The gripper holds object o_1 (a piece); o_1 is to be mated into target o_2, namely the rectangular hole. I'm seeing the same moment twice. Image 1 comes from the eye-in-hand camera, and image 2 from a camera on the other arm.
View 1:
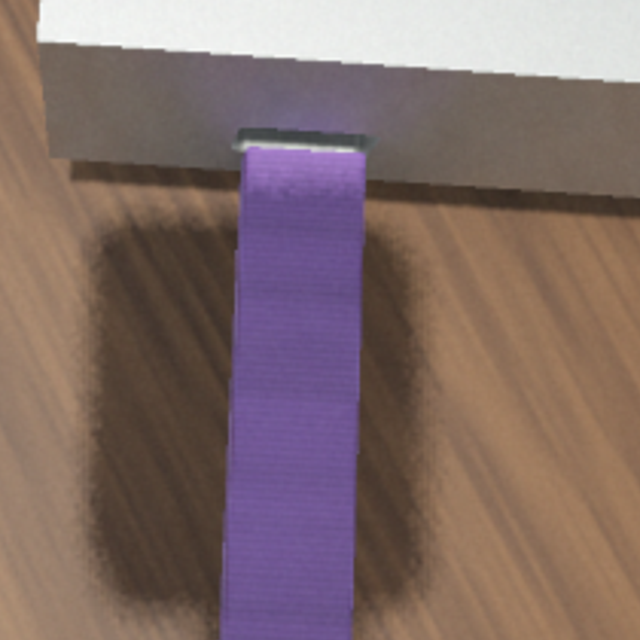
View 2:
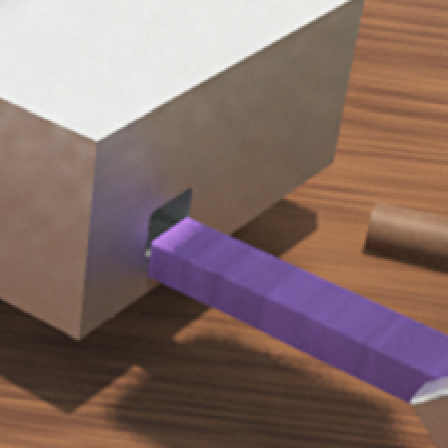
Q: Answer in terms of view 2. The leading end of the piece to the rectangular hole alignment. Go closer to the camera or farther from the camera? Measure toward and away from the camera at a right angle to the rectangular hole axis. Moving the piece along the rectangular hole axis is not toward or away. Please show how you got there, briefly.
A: View 2: tip at (168, 247), rectangular hole at (169, 221)
View 1: tip at (302, 159), rectangular hole at (304, 143)
Let g be the gap along the axis, d the offset away from view 2's camera, and s the offset downward in view 2
s ≈ 3.6 mm
In view 2 it looks 1.6 mm out along the axis: 0.89 g + 0.45 d = 1.6
In view 1 it looks -0.1 mm across the axis (right is positive): 0.72 d - 0.69 s = -0.1
Solving: g = 0.1 mm, d = 3.3 mm
=> Closer
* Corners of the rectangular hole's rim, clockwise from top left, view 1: (239, 126), (383, 136), (364, 159), (229, 150)
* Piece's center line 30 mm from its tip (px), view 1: (288, 513)
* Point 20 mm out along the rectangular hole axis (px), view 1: (295, 384)
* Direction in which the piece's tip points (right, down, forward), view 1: [0.06, -0.98, 0.20]
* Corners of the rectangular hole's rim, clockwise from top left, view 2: (149, 213), (193, 185), (187, 230), (144, 258)
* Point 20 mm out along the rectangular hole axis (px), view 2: (277, 272)
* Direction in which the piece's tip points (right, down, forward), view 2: [-0.79, -0.39, 0.48]
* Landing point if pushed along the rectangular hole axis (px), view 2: (167, 246)
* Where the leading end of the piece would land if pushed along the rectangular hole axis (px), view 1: (302, 157)
